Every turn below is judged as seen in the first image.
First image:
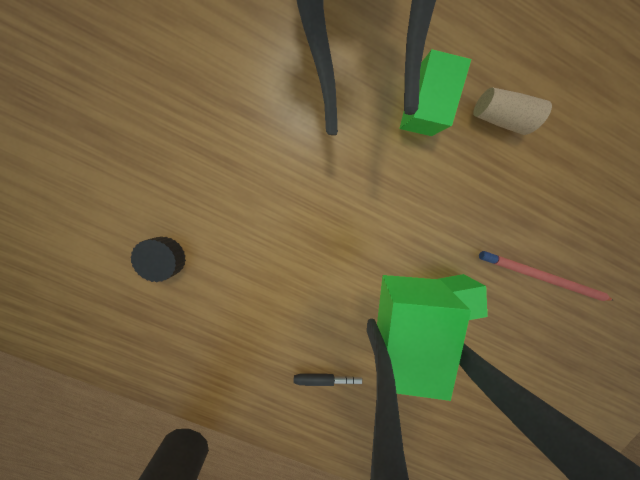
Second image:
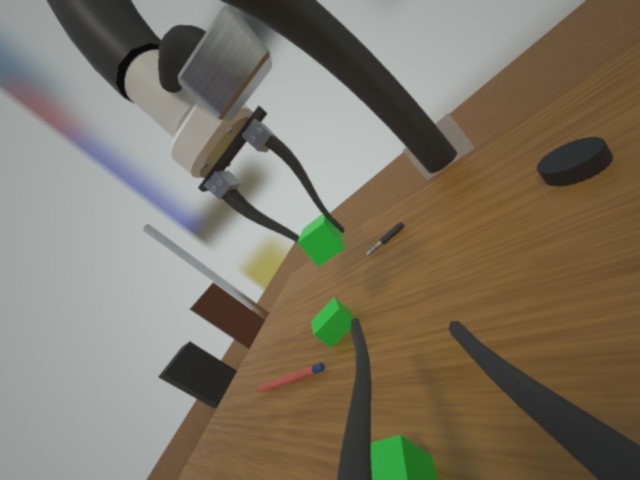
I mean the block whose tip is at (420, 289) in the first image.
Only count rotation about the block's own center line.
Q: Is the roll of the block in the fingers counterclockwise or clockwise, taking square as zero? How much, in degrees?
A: 8° clockwise

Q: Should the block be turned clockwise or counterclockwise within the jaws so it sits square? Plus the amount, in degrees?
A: 8° counterclockwise
